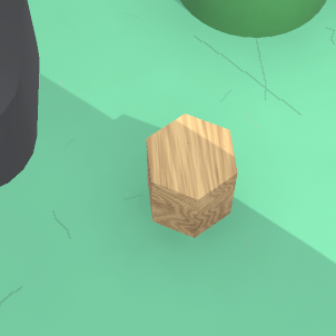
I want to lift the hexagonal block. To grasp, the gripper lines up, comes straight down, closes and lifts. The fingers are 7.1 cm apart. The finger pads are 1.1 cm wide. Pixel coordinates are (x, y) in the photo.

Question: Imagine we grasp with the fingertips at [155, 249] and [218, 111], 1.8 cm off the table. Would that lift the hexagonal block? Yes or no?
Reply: Yes
